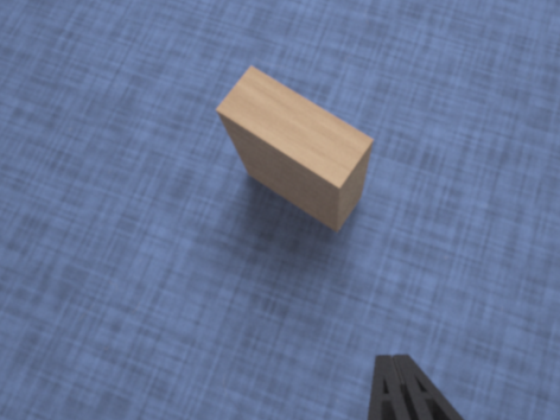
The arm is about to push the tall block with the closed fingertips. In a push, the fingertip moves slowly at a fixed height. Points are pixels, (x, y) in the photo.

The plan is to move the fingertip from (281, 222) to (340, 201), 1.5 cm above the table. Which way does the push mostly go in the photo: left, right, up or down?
right

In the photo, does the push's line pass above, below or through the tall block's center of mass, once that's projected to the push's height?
Below it

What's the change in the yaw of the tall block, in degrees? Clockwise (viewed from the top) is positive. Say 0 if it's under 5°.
-23
